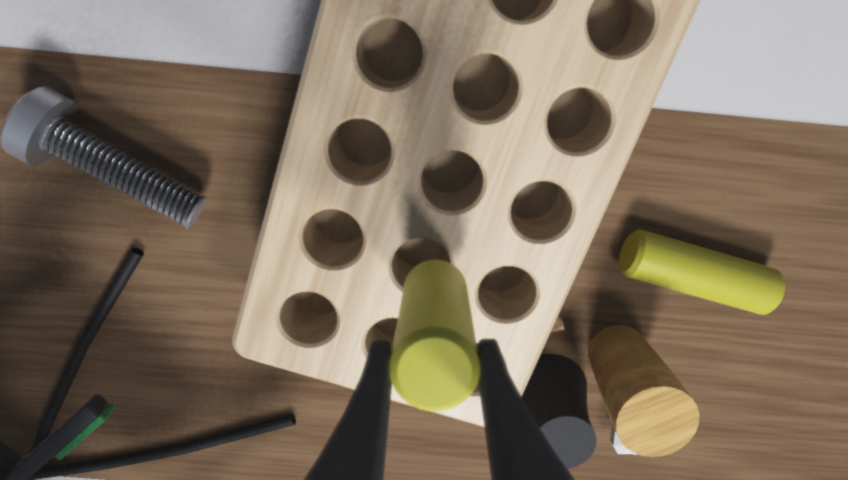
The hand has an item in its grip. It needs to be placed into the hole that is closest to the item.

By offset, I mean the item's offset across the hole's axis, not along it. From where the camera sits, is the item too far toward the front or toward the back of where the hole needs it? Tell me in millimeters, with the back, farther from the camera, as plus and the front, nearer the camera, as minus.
+2.2 mm

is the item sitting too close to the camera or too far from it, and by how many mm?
too far from the camera, 2.2 mm

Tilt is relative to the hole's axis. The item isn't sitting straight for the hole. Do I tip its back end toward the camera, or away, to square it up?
Away

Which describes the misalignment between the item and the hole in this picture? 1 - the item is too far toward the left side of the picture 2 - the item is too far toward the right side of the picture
2

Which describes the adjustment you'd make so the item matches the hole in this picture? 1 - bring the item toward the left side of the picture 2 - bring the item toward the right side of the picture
1
